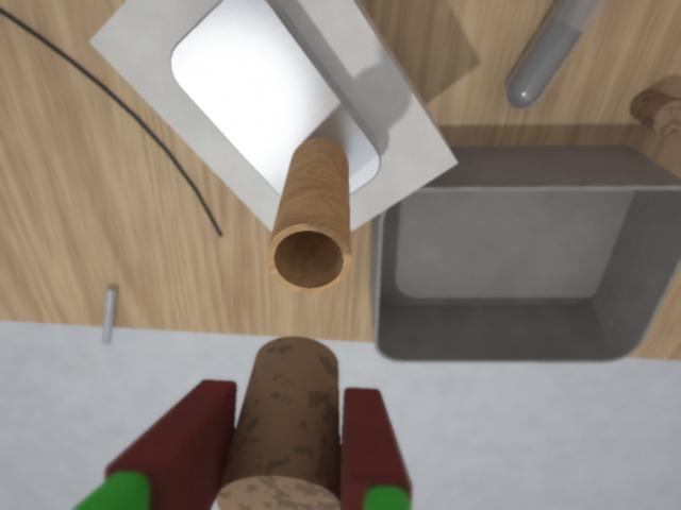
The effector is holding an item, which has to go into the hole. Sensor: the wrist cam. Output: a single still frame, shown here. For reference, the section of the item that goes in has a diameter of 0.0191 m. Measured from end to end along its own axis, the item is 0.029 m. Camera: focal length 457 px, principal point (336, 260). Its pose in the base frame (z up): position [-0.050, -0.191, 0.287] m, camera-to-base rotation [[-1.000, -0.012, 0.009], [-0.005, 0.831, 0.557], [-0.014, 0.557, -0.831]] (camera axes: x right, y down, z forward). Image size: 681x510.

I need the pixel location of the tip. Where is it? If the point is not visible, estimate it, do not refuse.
(296, 364)
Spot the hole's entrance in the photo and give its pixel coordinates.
(308, 260)
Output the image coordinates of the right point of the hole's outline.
(343, 264)
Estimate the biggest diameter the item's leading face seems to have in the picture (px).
83 px
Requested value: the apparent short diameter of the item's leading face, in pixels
53 px
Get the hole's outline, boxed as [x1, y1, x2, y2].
[274, 230, 343, 288]
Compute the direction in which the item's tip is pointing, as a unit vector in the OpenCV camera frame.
[0.03, -0.62, 0.78]
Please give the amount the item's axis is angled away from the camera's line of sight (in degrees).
52 degrees
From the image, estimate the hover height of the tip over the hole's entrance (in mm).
39.5 mm
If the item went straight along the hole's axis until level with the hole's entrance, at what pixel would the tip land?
(308, 260)
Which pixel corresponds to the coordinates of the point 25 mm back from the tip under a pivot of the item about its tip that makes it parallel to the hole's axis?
(284, 476)
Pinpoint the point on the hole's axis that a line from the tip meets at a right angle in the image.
(297, 364)
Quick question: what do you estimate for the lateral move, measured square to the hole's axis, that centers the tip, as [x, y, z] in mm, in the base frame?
[0.0, 0.0, 0.0]
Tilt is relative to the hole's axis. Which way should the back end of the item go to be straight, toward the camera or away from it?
Toward the camera, by 5°.
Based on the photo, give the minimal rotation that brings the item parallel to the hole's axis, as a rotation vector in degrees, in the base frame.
[4, -1, 0]
